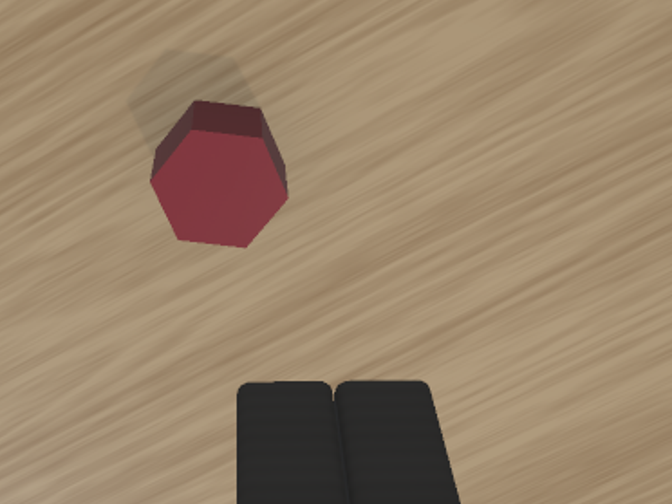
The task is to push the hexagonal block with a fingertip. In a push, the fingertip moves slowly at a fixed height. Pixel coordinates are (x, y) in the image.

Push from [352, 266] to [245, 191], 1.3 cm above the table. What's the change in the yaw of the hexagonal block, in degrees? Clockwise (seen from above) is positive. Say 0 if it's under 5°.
0
